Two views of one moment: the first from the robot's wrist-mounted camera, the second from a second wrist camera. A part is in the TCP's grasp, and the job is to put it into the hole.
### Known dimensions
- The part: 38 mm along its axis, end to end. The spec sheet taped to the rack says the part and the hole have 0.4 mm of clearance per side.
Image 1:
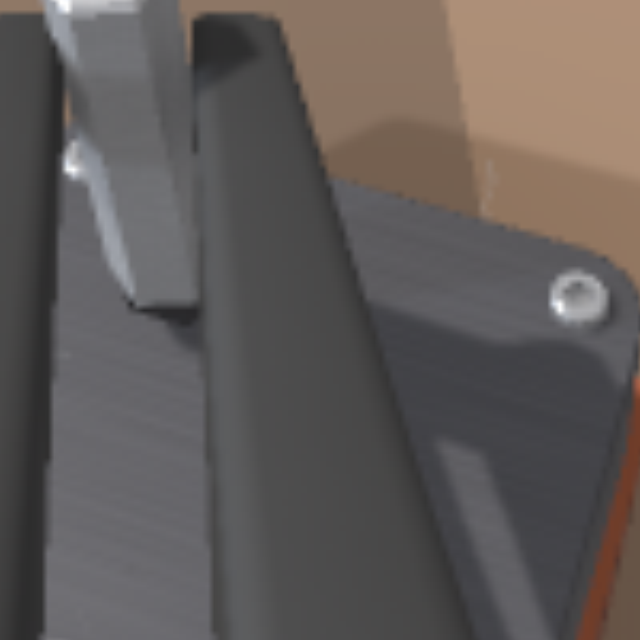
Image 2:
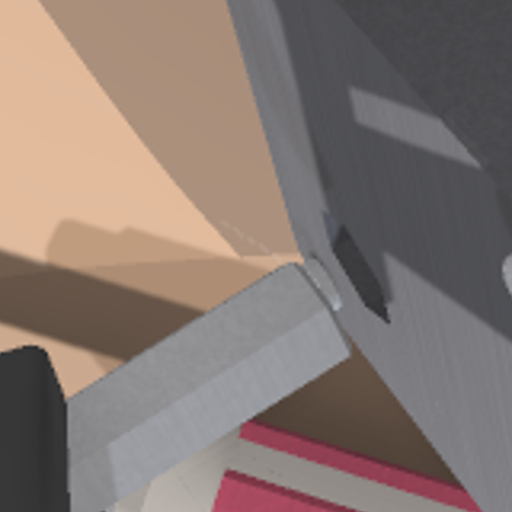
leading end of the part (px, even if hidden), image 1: (167, 263)
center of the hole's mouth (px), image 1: (177, 273)
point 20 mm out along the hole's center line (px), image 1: (159, 128)
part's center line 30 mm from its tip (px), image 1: (118, 35)
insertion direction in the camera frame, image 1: [0.08, 0.69, 0.71]
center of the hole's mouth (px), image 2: (355, 267)
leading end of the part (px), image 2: (321, 305)
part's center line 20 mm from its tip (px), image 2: (93, 448)
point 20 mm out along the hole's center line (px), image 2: (123, 398)
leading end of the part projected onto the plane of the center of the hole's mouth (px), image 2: (366, 280)
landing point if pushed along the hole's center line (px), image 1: (170, 289)
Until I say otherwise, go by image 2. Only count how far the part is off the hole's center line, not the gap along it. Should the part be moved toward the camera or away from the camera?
away from the camera
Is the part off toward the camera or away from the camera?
toward the camera
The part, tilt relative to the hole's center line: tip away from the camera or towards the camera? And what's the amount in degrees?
towards, 1°
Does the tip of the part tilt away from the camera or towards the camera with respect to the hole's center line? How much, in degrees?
towards, 1°
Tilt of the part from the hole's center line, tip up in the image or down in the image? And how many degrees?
up, 3°
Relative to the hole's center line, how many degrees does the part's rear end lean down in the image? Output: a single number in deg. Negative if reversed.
3
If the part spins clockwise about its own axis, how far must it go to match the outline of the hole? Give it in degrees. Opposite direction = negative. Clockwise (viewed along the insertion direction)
22
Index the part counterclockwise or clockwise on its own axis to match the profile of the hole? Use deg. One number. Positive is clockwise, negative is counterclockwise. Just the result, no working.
22
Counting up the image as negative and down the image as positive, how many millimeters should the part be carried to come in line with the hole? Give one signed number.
-1 mm
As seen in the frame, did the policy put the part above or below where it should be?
Below
